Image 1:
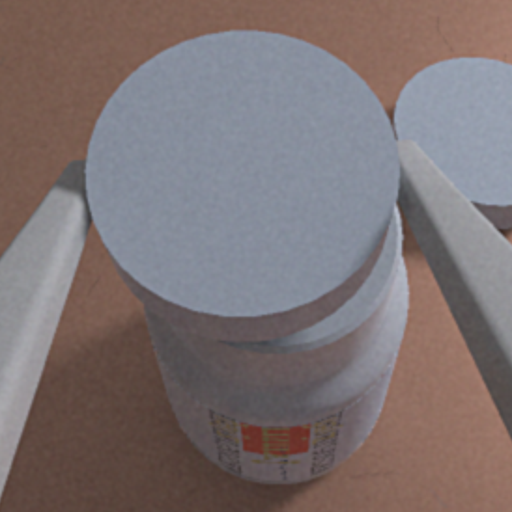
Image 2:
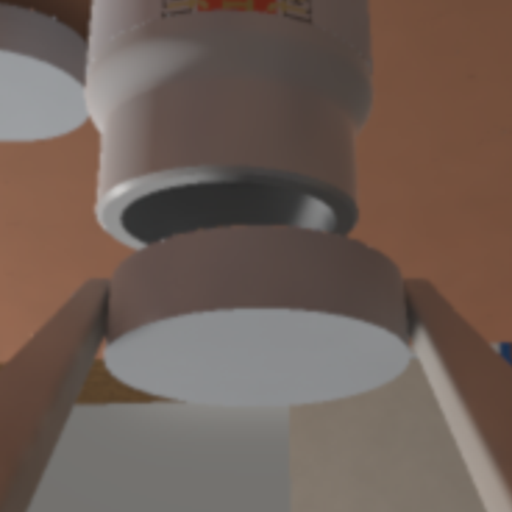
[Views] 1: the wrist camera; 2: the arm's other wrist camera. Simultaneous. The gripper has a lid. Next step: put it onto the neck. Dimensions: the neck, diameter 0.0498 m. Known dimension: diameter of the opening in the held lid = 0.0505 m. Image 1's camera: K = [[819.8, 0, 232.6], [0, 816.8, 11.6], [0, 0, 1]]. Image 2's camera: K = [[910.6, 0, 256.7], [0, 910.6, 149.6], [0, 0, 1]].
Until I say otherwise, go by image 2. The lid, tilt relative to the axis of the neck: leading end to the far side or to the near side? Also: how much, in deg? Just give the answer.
5.8° to the far side
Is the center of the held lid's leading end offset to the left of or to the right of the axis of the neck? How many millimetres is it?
5 mm right
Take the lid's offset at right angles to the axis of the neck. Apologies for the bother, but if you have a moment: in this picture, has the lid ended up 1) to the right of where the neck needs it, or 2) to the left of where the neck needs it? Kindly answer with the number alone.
1
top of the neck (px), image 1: (273, 223)
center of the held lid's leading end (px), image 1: (244, 192)
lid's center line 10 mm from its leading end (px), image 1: (242, 168)
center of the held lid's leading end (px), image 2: (256, 289)
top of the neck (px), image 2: (228, 224)
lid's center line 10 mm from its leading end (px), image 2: (257, 341)
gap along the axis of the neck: 13 mm
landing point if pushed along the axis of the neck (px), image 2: (256, 223)
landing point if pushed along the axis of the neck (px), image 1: (246, 226)
